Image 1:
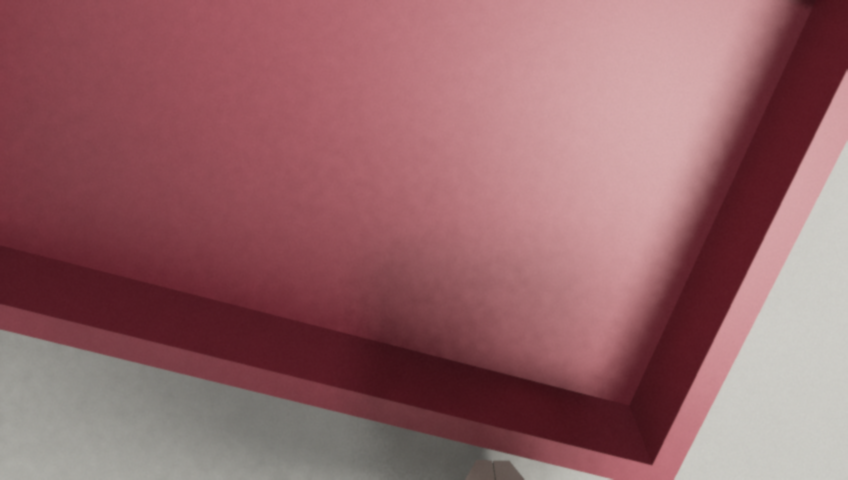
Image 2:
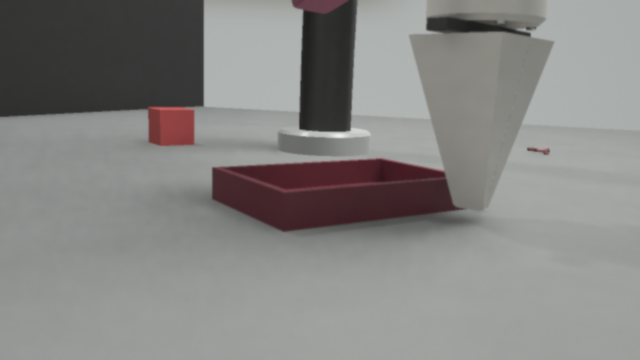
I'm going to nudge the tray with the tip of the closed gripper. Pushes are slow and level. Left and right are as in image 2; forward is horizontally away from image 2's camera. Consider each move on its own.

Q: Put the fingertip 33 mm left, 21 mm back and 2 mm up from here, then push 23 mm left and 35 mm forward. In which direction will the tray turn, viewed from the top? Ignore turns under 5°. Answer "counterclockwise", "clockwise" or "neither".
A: neither

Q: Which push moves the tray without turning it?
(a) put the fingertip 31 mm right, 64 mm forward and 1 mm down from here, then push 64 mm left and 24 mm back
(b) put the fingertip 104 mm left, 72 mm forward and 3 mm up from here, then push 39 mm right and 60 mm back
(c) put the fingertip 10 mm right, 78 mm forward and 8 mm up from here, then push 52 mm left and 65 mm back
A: (a)

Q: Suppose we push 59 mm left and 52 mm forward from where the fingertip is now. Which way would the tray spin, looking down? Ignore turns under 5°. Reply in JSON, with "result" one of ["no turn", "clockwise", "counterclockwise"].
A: {"result": "counterclockwise"}
